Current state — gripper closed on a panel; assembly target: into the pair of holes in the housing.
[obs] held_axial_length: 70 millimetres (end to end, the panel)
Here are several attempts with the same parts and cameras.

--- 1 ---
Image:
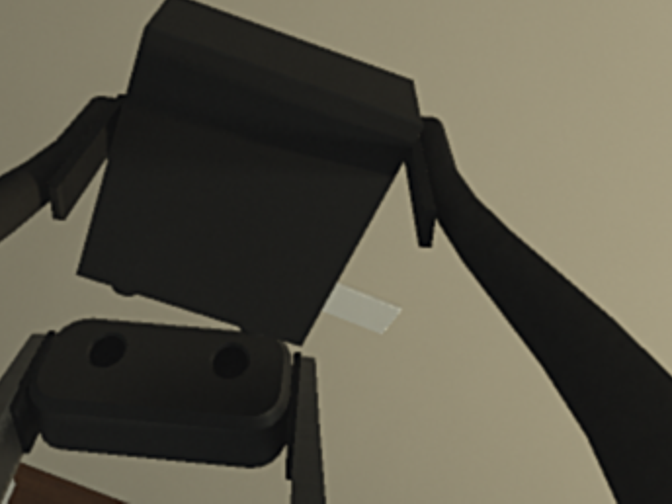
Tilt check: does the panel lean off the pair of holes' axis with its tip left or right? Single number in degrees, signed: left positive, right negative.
+18
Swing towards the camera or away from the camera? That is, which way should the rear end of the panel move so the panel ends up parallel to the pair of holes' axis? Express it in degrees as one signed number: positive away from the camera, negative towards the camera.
+6
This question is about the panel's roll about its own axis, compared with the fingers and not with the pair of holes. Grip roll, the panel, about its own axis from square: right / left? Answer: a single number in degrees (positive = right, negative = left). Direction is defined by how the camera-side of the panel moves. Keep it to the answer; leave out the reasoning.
0

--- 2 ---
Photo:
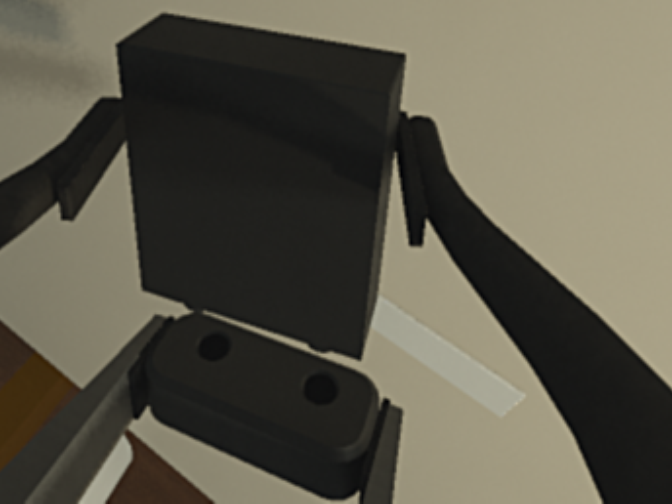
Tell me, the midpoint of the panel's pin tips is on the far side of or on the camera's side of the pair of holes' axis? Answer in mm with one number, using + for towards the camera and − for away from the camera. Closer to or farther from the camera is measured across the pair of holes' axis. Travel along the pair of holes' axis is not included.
+7.8
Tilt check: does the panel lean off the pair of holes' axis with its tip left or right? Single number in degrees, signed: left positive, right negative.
0
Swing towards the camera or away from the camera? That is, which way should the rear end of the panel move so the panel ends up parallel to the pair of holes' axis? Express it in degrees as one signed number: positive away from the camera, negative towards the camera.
+2
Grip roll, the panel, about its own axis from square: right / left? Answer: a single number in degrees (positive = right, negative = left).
-14

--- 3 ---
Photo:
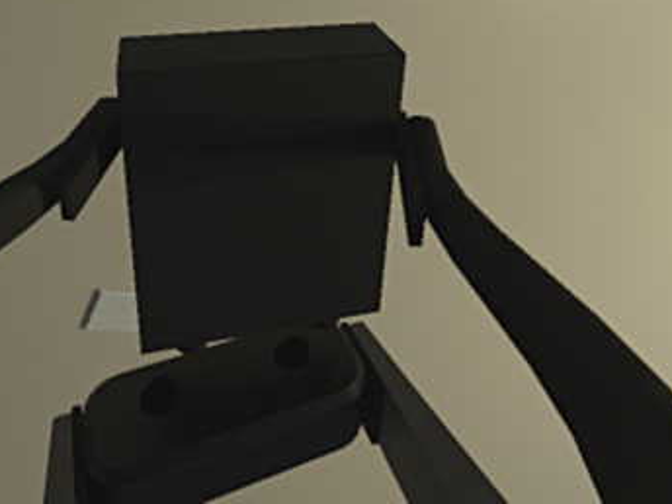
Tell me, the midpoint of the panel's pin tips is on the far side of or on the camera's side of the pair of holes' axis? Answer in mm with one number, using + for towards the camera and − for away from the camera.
-5.0
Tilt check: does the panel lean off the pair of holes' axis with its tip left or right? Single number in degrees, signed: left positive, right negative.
0
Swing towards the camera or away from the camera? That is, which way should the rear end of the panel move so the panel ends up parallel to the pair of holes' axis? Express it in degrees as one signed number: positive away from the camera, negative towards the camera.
0
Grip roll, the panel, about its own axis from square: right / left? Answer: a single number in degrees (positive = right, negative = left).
+18

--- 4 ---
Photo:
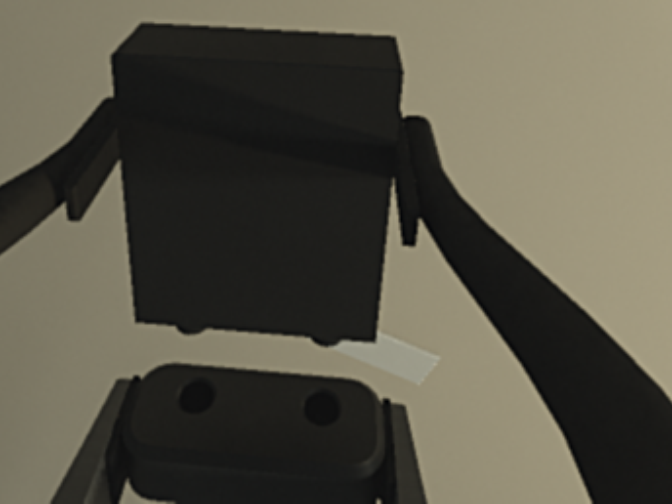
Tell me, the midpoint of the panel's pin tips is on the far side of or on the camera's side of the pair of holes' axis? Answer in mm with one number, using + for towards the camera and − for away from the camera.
0.0
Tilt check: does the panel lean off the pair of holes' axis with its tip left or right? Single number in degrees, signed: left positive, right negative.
0
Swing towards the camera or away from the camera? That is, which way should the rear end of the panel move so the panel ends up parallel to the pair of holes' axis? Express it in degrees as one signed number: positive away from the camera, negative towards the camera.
0
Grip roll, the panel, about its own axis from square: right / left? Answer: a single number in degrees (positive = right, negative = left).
0
